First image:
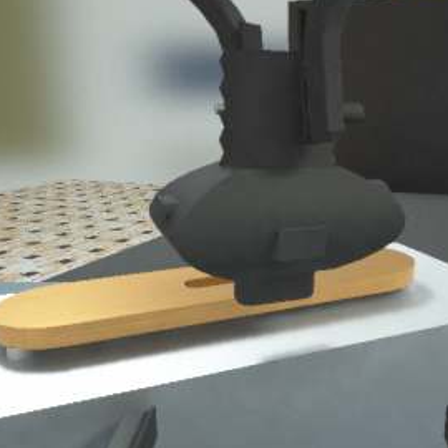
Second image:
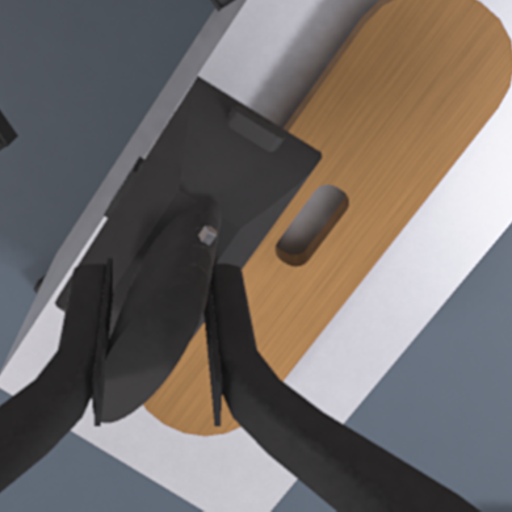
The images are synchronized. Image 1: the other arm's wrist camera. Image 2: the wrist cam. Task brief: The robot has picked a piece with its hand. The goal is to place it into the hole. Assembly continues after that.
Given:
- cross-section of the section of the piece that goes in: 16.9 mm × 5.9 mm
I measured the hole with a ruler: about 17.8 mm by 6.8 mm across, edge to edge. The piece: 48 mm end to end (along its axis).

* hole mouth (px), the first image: (222, 279)
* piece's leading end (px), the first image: (274, 297)
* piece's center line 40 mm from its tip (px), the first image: (281, 97)
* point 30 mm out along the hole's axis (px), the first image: (216, 152)
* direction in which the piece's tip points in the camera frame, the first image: [-0.05, 0.96, 0.27]
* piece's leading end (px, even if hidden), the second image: (194, 186)
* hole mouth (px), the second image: (311, 226)
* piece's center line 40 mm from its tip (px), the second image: (157, 314)
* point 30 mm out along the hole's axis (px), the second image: (333, 324)
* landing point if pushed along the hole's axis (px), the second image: (195, 181)
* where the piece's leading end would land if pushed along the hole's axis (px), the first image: (274, 307)
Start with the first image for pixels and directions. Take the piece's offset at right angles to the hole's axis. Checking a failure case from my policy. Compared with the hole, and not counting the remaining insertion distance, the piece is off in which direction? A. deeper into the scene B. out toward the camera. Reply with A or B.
B
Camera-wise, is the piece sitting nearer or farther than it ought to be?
nearer
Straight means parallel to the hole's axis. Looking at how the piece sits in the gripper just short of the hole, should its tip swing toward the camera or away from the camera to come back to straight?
Its tip should swing 2° toward the camera.
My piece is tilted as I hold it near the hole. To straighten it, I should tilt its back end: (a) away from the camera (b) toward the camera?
a
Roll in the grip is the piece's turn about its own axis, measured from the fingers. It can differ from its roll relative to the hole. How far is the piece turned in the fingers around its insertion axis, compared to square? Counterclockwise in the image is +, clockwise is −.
-30°
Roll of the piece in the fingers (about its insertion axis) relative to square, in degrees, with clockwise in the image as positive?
30°
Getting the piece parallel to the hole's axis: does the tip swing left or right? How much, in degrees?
right, 3°
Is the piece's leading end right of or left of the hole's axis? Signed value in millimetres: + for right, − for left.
11
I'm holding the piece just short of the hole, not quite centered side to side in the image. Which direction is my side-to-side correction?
Leftward.
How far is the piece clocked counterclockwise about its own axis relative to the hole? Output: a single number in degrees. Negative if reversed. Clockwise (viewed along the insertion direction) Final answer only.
1
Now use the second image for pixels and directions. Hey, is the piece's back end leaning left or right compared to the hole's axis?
left
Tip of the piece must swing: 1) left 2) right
1
